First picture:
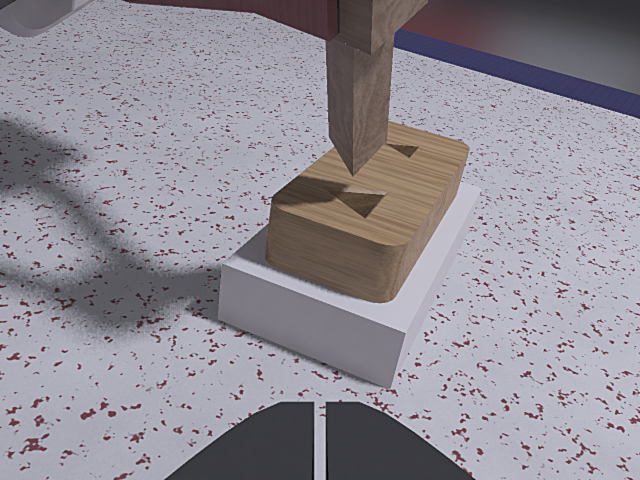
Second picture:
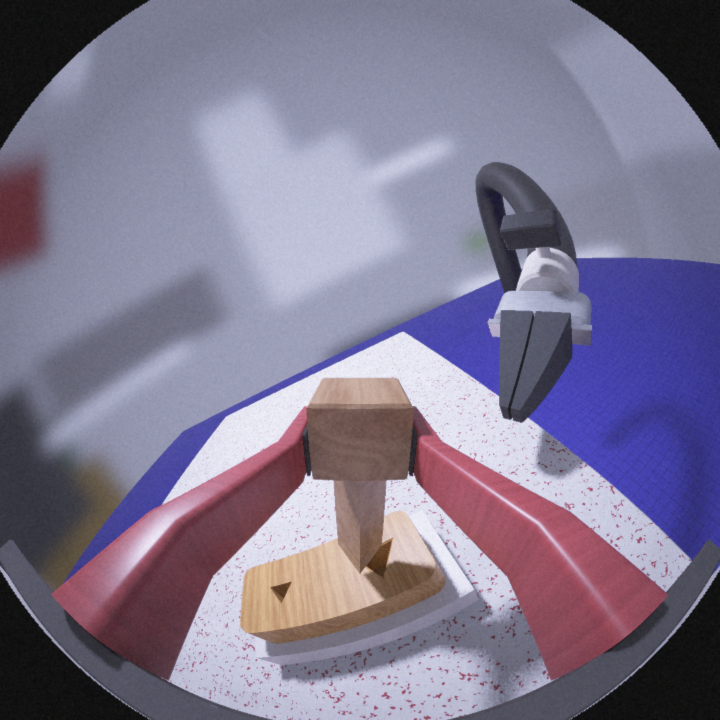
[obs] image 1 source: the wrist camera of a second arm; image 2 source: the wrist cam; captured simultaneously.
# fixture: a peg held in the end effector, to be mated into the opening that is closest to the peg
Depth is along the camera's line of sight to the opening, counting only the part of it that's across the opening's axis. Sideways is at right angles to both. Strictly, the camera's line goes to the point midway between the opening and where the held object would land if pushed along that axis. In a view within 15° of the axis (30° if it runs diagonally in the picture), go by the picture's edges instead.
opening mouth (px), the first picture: x=358, y=198
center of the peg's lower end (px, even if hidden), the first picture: x=356, y=152
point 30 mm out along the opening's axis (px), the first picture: x=373, y=120
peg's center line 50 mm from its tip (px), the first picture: x=357, y=33
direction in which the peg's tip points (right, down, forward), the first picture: [0.04, 0.58, 0.81]
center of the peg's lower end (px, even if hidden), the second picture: x=360, y=554
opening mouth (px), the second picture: x=375, y=557
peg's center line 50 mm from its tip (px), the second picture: x=360, y=473
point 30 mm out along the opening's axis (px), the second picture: x=349, y=530
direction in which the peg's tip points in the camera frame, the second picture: [0.00, 0.98, 0.19]
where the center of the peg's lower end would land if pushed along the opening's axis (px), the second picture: x=373, y=566
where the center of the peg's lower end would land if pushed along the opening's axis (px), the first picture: x=348, y=191

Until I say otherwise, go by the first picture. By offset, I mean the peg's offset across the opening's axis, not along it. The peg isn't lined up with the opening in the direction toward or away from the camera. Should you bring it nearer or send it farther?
Nearer

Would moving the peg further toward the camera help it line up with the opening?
Yes

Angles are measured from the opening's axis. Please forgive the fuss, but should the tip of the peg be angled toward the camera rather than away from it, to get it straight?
Yes

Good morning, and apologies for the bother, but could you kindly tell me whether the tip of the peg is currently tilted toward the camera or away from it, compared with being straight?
Away

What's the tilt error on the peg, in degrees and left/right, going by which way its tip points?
7° right

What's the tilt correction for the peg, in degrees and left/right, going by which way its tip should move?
7° left

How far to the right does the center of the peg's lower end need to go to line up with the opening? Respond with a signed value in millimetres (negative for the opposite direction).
+4.0

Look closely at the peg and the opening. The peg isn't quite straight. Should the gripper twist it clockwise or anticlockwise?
anticlockwise

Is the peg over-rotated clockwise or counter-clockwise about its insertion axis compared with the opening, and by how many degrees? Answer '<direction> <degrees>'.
clockwise 13

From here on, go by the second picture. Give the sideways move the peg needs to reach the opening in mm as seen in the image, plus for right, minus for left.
+4.2 mm

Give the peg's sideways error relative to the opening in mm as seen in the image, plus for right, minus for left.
-4.2 mm
